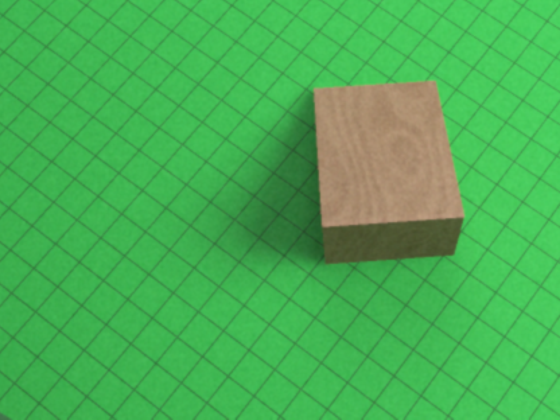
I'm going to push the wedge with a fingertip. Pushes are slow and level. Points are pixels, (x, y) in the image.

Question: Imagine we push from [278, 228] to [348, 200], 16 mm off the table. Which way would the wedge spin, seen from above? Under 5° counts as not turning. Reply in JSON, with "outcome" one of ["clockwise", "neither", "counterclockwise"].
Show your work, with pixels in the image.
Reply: In the image, it goes mostly right.
The center of mass is at [385, 182].
The push's line passes through the center of mass.
Pushing right, through the center of mass, slides it with almost no turn.
Answer: {"outcome": "neither"}
